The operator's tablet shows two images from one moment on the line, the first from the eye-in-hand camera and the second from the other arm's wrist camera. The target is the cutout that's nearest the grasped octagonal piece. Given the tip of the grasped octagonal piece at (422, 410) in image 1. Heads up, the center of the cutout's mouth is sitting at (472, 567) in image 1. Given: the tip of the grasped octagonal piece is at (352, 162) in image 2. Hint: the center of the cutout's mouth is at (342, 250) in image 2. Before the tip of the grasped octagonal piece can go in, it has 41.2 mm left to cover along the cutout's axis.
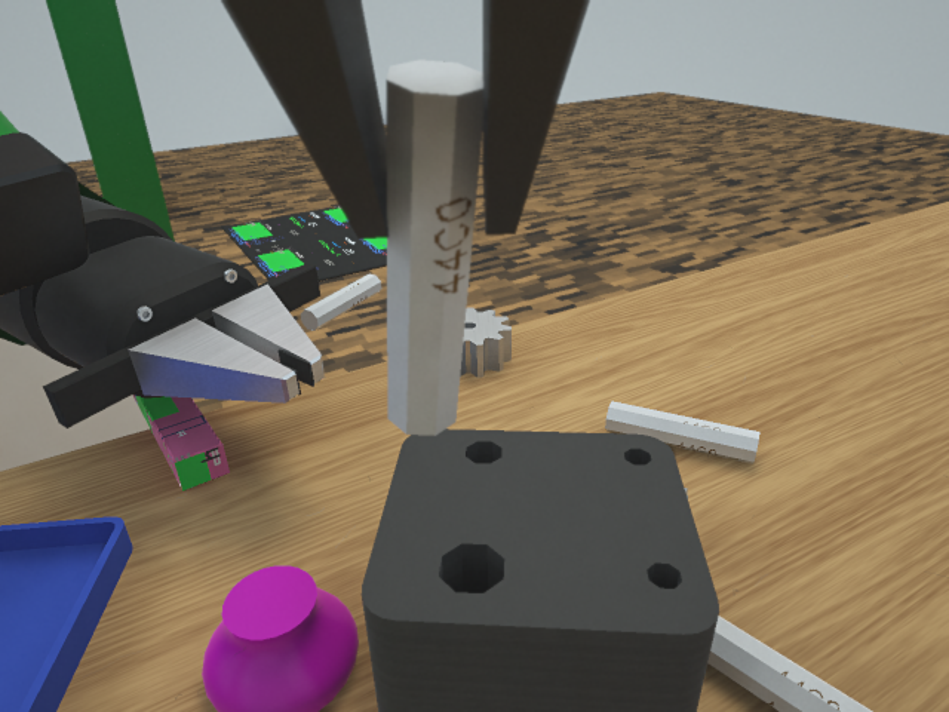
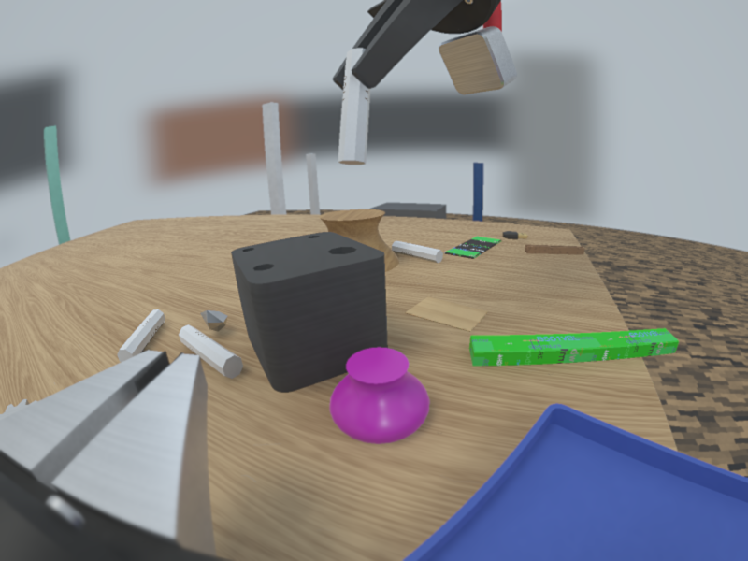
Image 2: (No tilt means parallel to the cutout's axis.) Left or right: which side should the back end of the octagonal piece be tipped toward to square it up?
Left
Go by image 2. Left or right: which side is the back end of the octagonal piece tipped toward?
Right
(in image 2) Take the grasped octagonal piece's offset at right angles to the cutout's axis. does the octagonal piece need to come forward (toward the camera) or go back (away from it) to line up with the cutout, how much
back, 4.6 mm
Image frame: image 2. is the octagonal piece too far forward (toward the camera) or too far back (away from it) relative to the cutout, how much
too far forward, 4.6 mm
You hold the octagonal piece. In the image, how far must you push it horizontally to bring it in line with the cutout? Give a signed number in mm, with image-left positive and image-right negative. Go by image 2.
+7.0 mm
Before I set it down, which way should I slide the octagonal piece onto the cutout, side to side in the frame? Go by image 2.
Left
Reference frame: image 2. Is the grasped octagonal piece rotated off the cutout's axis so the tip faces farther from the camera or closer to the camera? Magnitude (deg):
10.7° closer
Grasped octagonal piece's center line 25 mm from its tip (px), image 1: (427, 289)
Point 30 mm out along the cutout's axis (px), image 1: (468, 449)
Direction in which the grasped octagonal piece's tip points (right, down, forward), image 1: [-0.08, 0.76, 0.64]
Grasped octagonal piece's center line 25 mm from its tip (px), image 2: (355, 110)
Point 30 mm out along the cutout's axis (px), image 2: (337, 187)
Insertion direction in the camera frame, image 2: [0.05, 0.93, 0.36]
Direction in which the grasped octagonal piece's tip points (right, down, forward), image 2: [-0.06, 0.98, 0.17]
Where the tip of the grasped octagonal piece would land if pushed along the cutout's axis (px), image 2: (357, 252)
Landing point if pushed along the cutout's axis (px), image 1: (434, 582)
